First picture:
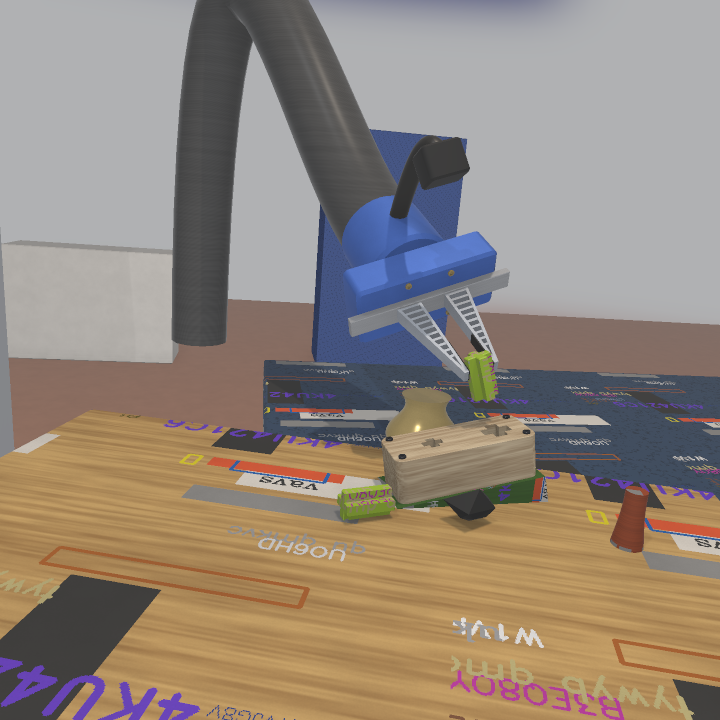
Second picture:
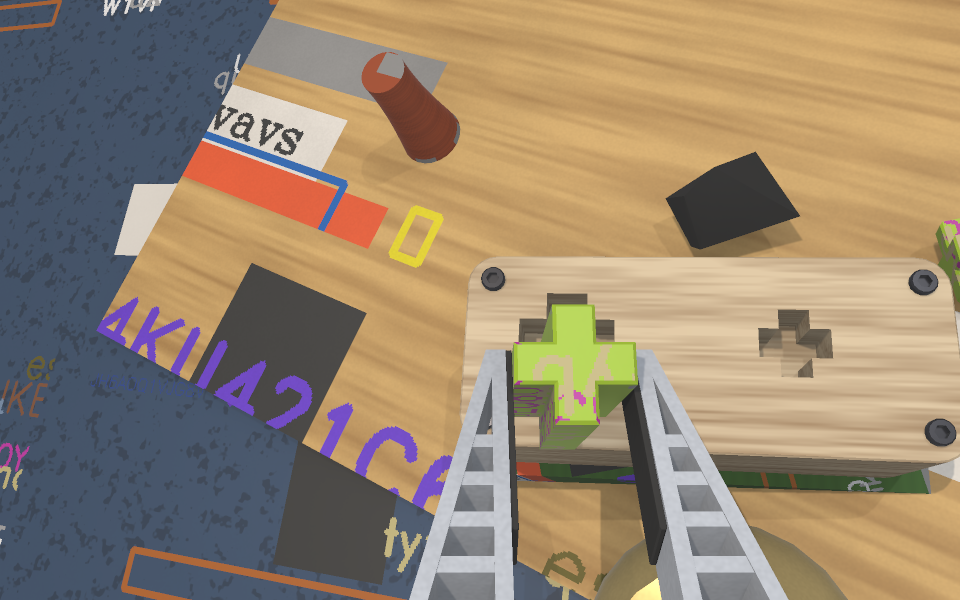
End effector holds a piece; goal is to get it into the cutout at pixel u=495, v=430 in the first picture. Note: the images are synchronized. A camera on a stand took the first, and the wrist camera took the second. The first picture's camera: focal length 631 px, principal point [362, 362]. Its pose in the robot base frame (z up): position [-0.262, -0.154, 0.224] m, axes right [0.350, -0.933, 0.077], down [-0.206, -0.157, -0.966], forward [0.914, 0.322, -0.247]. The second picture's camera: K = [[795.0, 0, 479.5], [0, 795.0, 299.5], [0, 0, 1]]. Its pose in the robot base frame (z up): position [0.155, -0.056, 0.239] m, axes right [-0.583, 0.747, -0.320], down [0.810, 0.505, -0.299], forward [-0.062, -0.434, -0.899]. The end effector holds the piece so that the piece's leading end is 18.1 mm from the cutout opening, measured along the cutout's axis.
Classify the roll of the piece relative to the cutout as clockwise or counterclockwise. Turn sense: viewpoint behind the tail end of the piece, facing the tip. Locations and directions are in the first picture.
counterclockwise

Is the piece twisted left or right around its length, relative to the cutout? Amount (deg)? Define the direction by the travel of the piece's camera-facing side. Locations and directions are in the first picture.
right, 3.3 deg

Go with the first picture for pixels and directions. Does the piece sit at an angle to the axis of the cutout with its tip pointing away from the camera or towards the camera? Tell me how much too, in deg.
away, 3.1 deg

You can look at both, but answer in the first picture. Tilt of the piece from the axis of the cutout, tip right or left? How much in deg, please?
right, 7.8 deg

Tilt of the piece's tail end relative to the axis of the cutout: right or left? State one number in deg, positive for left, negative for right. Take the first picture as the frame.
+7.8

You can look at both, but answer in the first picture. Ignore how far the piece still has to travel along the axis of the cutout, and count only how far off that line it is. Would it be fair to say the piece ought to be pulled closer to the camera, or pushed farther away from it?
pulled

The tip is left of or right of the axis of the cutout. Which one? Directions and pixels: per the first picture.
left
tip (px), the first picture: [485, 396]
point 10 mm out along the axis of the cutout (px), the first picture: [495, 416]
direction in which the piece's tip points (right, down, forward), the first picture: [0.24, 0.92, 0.31]
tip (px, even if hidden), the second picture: [555, 400]
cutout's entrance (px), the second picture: [566, 338]
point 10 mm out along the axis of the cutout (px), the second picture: [563, 325]
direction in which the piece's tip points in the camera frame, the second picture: [0.00, 0.29, 0.96]
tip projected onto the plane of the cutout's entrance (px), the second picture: [560, 417]
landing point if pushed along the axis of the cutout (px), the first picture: [486, 421]

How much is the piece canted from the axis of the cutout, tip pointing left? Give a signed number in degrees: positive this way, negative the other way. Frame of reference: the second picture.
+8.4

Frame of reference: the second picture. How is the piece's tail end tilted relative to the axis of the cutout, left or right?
right
